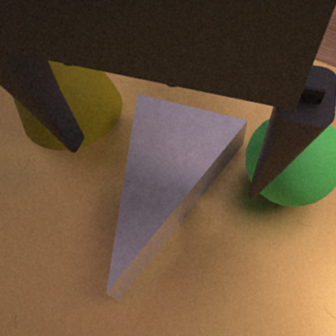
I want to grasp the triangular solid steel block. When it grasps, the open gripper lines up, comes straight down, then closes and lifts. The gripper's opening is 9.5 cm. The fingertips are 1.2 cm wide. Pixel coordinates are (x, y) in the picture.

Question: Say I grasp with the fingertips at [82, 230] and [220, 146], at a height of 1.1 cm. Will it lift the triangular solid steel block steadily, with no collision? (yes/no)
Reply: no
